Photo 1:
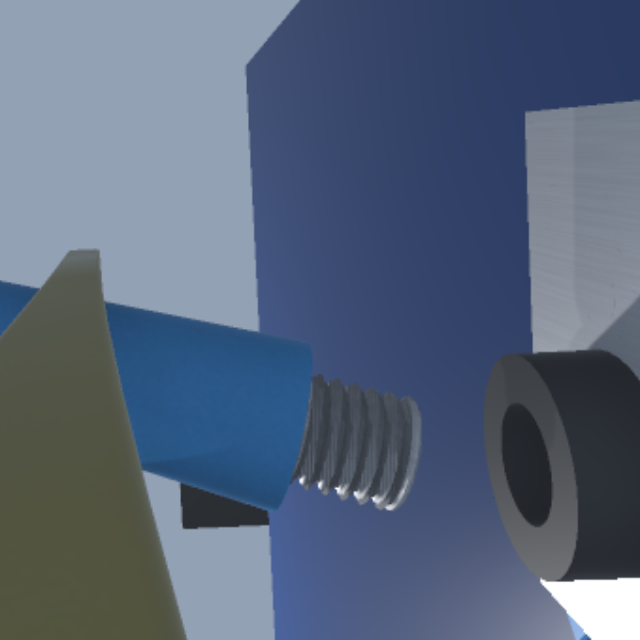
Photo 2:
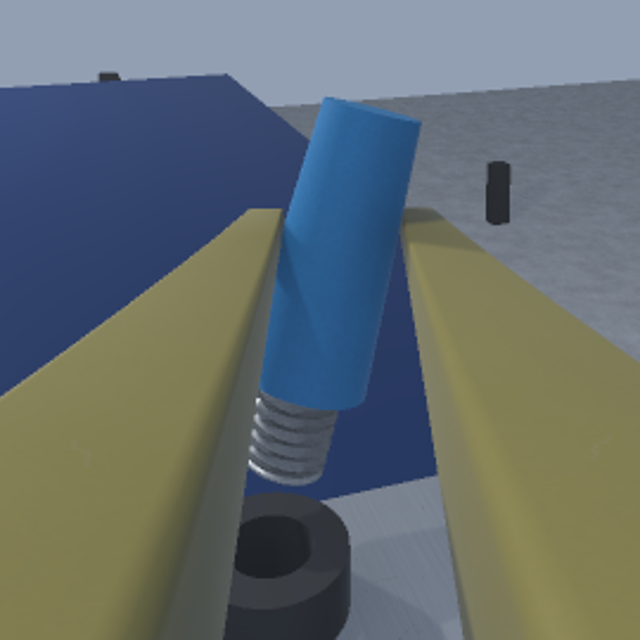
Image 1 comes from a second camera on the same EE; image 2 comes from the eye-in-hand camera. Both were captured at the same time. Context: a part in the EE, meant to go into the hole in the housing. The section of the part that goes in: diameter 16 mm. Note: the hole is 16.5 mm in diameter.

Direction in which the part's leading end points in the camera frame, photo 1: [0.97, 0.24, -0.07]
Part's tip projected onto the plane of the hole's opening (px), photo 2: [283, 545]

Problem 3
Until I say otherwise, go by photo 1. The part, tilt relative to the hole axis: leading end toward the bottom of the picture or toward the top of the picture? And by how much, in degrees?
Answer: Down, 17°
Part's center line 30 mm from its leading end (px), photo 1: [192, 399]
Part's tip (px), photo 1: [403, 454]

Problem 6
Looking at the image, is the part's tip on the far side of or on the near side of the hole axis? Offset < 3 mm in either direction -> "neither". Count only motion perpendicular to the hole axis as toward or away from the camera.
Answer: neither

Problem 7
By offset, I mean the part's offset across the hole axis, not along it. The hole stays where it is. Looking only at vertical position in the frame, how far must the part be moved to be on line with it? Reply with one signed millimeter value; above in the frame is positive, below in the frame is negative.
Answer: -1.9 mm

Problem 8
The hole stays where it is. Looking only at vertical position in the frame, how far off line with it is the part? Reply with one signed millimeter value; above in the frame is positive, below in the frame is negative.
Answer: +1.9 mm
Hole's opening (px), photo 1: [525, 463]
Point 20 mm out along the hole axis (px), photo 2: [267, 448]
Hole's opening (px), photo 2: [270, 545]
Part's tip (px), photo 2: [281, 463]
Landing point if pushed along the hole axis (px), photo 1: [526, 448]
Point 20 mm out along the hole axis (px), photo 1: [380, 470]
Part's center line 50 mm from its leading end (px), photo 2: [349, 201]

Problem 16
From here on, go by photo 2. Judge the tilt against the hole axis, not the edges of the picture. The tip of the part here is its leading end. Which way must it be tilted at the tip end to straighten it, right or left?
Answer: right
